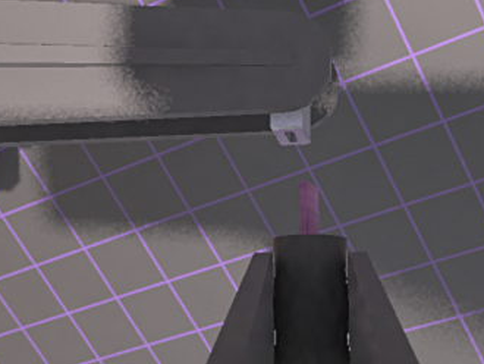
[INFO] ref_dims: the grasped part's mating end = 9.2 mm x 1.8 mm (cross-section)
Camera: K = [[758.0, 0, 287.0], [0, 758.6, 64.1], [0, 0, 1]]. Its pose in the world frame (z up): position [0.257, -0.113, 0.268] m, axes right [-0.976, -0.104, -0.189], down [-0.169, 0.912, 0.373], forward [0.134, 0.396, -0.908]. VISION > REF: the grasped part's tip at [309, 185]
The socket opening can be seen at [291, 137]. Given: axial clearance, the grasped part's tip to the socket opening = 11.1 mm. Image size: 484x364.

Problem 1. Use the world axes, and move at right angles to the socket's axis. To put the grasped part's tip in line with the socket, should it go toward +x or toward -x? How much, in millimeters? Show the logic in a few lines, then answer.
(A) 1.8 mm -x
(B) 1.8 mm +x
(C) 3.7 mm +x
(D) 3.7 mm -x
Move to the right ≈ -3.6 mm, along [-0.98, -0.12, -0.18]
Move further from the camera ≈ 3.6 mm, along [0.05, 0.68, -0.73]
x: -3.6 × -0.98 + 3.6 × 0.05 = 3.7 mm
Answer: C

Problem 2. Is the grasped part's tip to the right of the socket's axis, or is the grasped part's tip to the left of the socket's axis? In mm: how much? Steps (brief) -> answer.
Leading end at [309, 185], socket at [291, 137]
Gap along the axis ≈ 11.1 mm
Pushed straight in, it lands at [308, 132]
Its miss has a component of 16.8 px to the right
Scale that way ≈ 4.69 px/mm
Offset = 16.8 / 4.69 = 3.6 mm
Answer: right, 3.6 mm

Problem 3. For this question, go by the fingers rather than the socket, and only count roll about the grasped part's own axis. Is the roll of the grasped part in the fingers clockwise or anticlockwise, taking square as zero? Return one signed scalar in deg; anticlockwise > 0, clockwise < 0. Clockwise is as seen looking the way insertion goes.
15

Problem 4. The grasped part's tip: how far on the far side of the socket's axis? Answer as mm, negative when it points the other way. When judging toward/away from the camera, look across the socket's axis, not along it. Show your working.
Leading end at [309, 185], socket at [291, 137]
Gap along the axis ≈ 11.1 mm
Pushed straight in, it lands at [308, 132]
Its miss has a component of 4.3 px nearer to the camera
Scale that way ≈ 1.19 px/mm
Offset = 4.3 / 1.19 = 3.6 mm
Answer: -3.6

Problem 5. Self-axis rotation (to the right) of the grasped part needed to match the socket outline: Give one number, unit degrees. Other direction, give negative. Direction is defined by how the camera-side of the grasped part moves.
9

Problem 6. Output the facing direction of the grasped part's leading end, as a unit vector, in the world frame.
[0.21, -0.72, -0.66]

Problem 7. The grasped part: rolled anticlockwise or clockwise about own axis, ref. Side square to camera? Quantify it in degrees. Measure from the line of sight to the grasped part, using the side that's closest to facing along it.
anticlockwise, 15°

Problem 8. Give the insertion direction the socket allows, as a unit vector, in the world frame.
[0.21, -0.72, -0.66]

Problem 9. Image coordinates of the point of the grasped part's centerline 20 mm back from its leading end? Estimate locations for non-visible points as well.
[310, 286]

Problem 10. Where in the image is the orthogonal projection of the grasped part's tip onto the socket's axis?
[291, 188]
